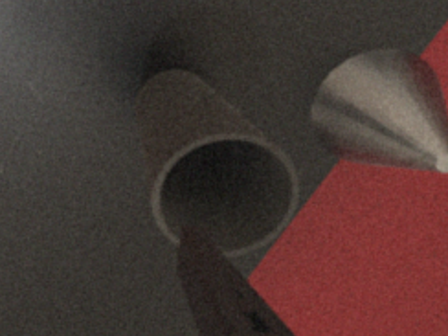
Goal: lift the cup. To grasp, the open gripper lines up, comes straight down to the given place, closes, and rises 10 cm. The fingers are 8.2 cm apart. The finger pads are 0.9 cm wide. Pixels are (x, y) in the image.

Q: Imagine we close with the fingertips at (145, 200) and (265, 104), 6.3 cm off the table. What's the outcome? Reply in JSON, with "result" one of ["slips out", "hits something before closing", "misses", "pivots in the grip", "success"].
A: {"result": "success"}
